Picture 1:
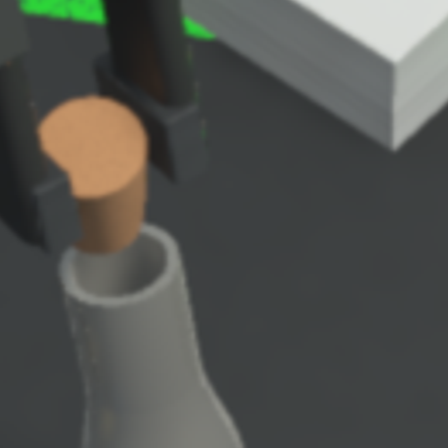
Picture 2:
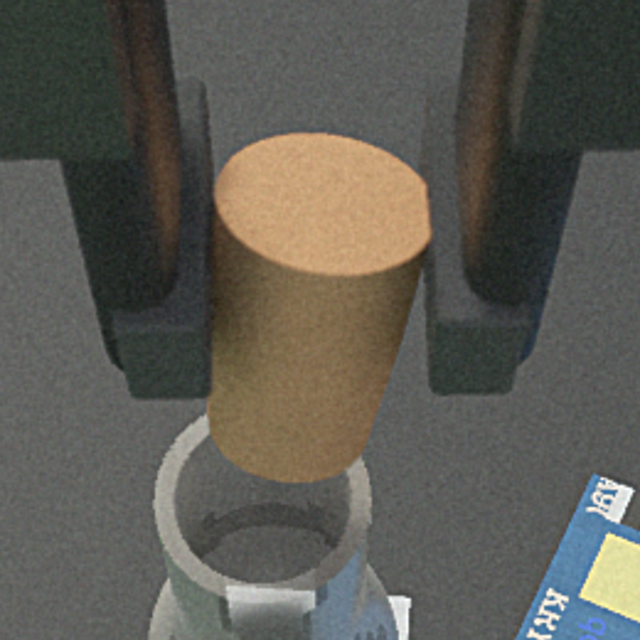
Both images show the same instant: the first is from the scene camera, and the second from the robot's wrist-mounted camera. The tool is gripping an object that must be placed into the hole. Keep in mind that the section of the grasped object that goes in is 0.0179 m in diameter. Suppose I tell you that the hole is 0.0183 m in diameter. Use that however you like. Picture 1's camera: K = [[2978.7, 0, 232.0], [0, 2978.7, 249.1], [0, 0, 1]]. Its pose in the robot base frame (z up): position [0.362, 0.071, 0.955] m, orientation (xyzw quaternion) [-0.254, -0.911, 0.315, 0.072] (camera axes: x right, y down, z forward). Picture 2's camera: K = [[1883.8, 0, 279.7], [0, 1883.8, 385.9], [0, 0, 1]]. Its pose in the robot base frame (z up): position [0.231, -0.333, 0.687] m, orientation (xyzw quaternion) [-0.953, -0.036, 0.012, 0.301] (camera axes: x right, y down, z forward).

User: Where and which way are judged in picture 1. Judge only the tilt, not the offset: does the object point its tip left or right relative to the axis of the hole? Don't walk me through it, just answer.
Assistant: left

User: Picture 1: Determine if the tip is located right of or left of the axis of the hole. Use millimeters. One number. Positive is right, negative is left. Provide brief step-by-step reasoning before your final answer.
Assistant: Tip at x=99, y=216, hole at x=119, y=263
Gap along the axis ≈ 14.9 mm
Pushed straight in, it lands at x=112, y=276
Its miss has a component of 9.0 px left
Scale that way ≈ 5.47 px/mm
Offset = 9.0 / 5.47 = 1.6 mm
Answer: -1.6

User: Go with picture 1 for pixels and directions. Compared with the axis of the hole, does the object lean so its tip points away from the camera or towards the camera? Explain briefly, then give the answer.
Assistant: If it were straight, the object would be seen about 49° from end-on
It's seen about 26° from end-on
Its back end leans 49 - 26 = 23° towards the camera, so its tip points away from the camera
Answer: away

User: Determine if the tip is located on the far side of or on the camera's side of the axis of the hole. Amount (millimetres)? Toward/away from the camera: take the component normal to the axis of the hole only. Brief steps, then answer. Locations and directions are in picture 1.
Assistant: Picture 1: tip at x=99, y=216, hole at x=119, y=263
Picture 2: tip at x=287, y=422, hole at x=262, y=498
Let g be the gap along the axis, d the offset away from picture 1's camera, and s the offset to the right in picture 1
s ≈ -1.6 mm
In picture 1 it looks 9.0 mm out along the axis: 0.75 g + 0.67 d = 9.0
In picture 2 it looks 7.0 mm out along the axis: 0.35 g - 0.82 d + 0.45 s = 7.0
Solving: g = 14.8 mm, d = -3.1 mm
Answer: camera's side, 3.1 mm
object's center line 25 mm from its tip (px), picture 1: x=91, y=152
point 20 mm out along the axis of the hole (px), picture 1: x=102, y=182
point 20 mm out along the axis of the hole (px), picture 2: x=257, y=423
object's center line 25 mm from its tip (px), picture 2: x=322, y=221
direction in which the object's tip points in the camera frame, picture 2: [-0.12, 0.71, 0.69]
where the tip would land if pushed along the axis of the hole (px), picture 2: x=289, y=478

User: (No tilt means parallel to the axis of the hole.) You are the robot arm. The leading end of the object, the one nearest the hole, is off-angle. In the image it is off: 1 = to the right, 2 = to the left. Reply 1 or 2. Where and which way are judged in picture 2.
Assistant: 2

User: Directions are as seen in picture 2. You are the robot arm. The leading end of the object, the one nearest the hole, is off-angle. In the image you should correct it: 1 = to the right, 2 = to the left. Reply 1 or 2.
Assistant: 1

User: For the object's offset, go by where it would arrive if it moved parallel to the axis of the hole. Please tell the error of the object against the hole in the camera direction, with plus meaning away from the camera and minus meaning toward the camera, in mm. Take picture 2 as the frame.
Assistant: +2.0 mm

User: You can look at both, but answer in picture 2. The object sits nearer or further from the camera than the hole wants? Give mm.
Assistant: Further, 2.0 mm.
